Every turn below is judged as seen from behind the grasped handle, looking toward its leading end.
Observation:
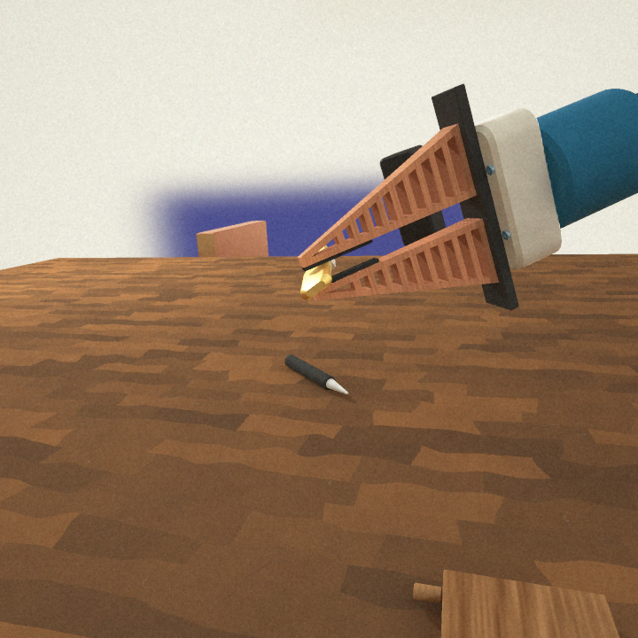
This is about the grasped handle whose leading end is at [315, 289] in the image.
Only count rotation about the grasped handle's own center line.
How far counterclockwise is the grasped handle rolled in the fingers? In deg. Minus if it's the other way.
-17

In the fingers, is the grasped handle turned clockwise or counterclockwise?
Clockwise
